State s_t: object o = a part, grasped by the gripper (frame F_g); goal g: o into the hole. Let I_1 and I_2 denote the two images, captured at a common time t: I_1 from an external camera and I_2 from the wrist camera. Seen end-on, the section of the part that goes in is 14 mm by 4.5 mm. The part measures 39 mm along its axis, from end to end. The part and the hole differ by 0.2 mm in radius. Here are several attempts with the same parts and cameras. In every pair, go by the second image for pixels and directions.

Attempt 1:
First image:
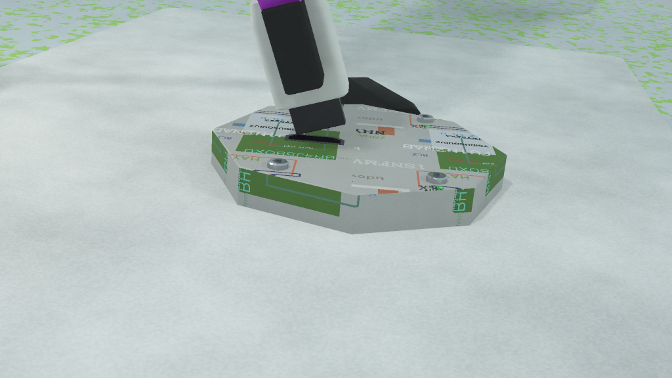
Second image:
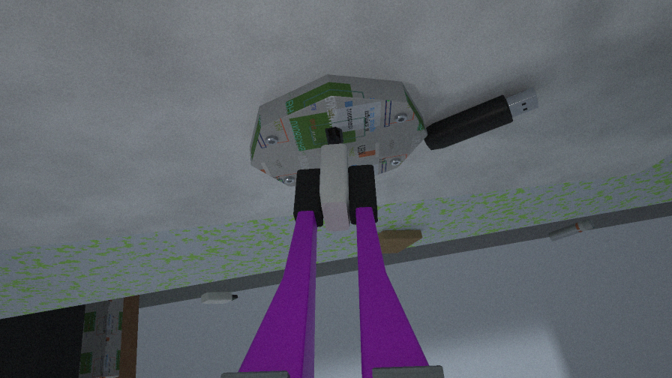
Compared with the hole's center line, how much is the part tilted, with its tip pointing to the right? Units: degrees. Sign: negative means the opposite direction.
6.7

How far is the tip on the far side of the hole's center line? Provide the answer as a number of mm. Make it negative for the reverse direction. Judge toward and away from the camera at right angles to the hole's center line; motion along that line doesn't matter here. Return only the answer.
2

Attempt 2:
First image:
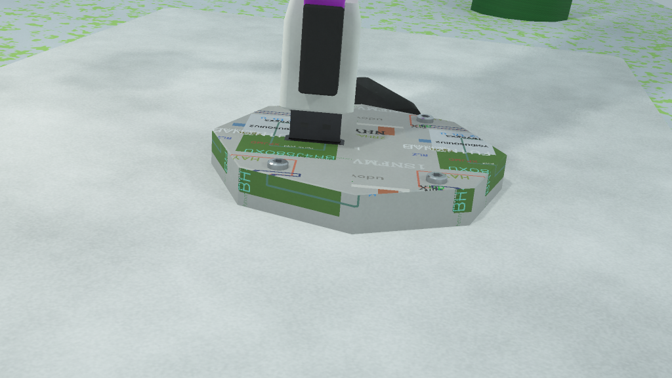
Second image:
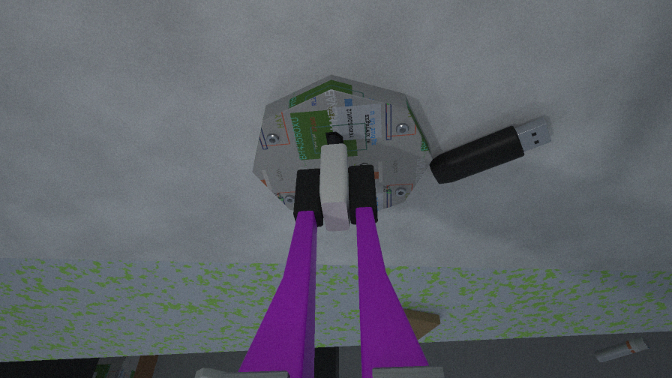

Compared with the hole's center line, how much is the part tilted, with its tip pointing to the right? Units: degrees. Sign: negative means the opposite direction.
0.0

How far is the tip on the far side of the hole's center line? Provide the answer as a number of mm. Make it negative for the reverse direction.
0

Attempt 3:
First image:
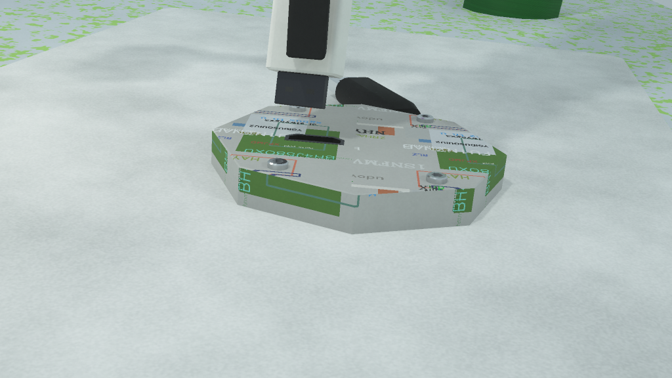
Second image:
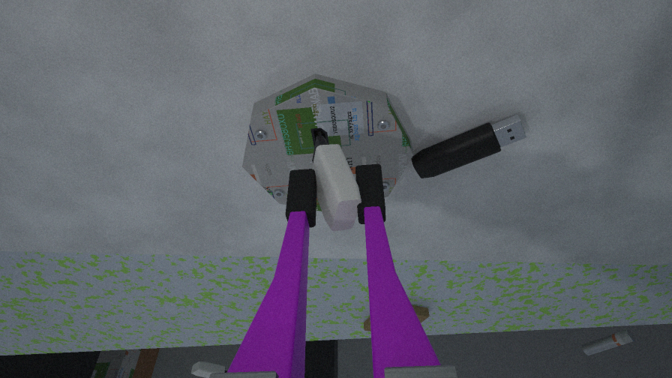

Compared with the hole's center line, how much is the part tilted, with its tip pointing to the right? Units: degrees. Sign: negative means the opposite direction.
-16.7

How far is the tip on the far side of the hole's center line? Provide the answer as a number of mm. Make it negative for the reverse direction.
-4

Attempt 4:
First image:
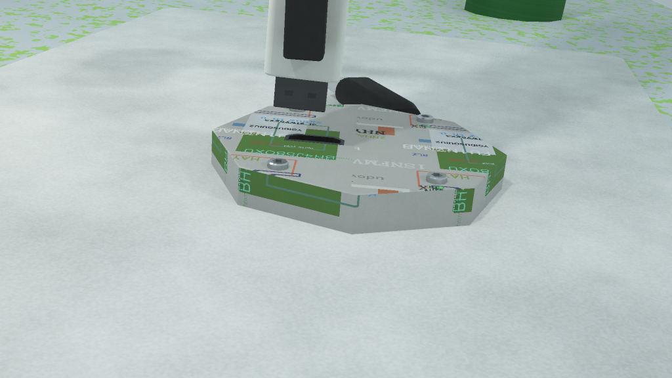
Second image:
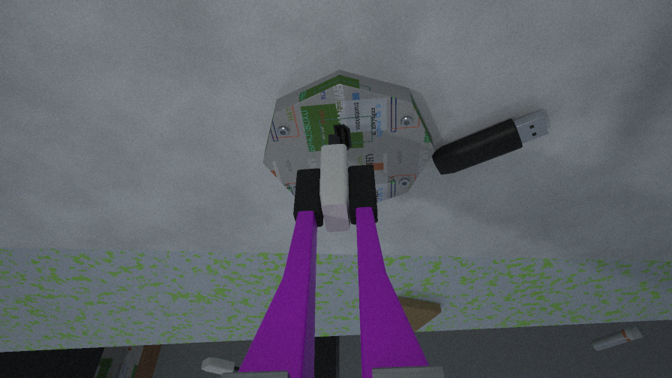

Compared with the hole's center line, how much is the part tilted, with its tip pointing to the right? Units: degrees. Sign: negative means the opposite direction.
-0.1

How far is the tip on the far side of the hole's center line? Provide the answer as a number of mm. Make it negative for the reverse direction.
-4

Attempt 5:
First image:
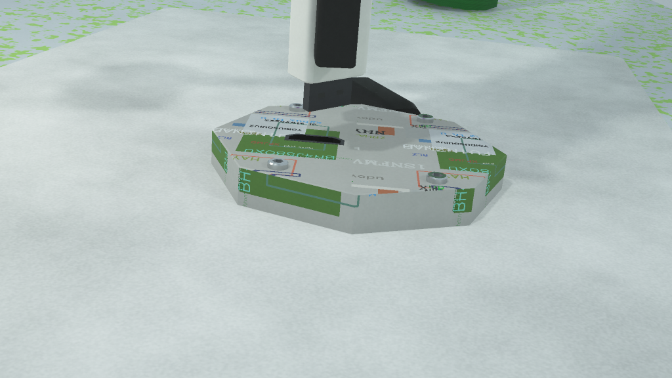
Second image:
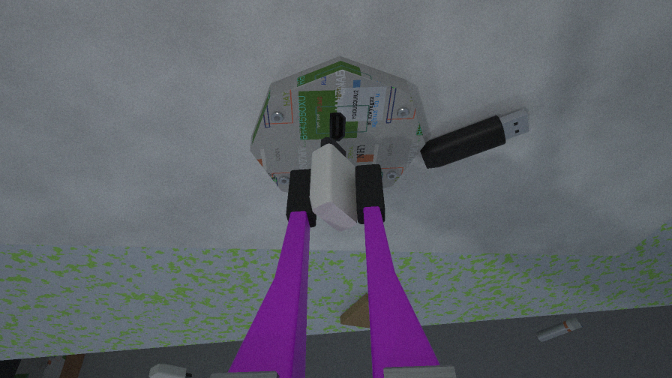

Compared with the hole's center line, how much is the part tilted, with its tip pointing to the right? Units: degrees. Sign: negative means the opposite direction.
4.7

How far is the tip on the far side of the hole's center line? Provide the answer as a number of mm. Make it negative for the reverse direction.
2
